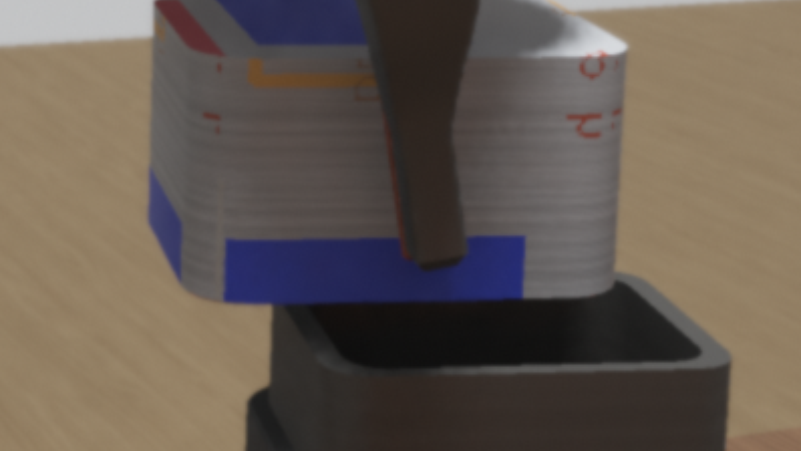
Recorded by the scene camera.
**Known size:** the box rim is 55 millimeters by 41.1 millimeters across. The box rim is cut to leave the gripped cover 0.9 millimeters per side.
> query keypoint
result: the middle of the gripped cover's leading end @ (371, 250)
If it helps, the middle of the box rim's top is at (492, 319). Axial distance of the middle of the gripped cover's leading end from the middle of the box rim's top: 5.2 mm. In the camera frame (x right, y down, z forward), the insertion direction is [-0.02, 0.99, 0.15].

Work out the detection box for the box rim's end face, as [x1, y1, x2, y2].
[264, 269, 747, 377]

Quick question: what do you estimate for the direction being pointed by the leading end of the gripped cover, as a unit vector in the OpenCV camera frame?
[-0.02, 0.99, 0.15]

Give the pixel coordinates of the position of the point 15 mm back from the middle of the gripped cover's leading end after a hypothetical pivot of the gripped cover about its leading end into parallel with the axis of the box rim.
(375, 147)

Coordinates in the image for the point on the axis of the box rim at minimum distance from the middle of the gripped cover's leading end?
(494, 282)

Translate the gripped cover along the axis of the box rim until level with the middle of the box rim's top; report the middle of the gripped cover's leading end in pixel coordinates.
(370, 285)

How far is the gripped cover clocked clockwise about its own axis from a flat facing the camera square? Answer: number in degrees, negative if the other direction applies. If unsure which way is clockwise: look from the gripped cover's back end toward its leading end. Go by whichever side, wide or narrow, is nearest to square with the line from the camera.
-15

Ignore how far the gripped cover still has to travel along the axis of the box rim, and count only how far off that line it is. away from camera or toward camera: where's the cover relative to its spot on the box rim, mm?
away from camera, 11.0 mm

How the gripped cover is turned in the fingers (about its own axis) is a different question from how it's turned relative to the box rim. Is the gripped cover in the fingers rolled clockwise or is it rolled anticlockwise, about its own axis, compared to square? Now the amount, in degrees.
0 degrees

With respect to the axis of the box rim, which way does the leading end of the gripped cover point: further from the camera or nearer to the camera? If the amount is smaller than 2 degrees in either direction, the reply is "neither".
neither

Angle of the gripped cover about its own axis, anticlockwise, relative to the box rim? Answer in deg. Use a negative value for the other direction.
0
